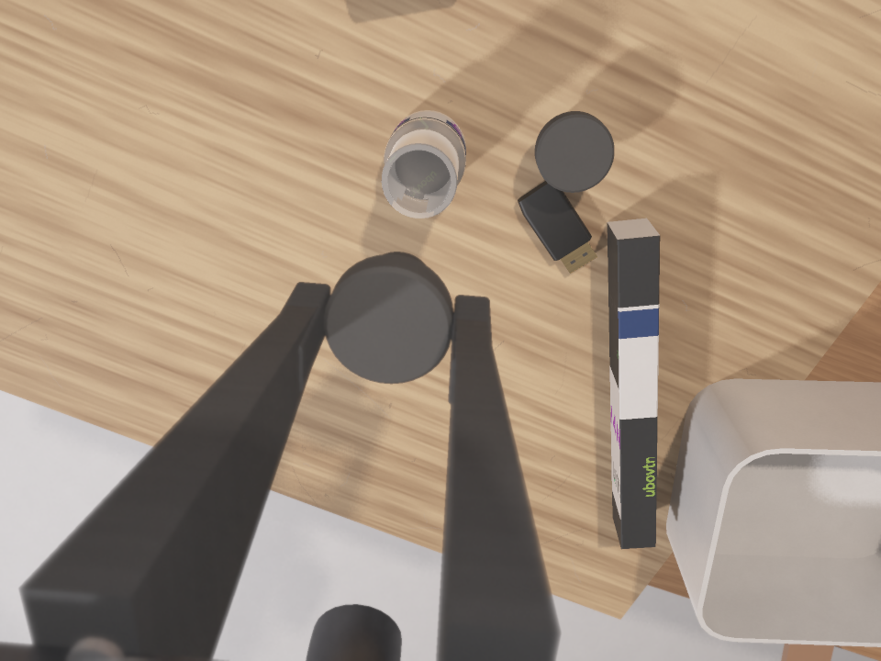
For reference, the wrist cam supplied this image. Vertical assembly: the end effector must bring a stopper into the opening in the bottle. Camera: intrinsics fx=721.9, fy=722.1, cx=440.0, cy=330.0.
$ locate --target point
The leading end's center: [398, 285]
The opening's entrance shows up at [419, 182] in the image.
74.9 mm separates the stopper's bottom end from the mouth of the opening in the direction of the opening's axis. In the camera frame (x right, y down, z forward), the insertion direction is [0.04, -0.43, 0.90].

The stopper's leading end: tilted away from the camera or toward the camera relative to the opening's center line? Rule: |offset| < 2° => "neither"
neither
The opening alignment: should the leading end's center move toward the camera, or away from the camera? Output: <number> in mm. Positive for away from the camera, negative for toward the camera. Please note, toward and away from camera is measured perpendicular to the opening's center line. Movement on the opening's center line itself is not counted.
-9.3
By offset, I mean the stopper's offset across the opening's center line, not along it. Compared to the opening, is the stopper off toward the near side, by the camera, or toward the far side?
Toward the far side, 9.3 mm.
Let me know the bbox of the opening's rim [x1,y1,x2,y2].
[387, 150, 450, 212]
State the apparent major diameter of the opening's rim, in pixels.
64
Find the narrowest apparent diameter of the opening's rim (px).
62
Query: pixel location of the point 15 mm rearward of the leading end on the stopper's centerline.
[392, 307]
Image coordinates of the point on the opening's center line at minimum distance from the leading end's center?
[400, 251]
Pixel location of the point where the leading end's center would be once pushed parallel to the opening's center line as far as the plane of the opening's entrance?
[417, 208]
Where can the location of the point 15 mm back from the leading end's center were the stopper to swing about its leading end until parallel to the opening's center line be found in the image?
[392, 307]
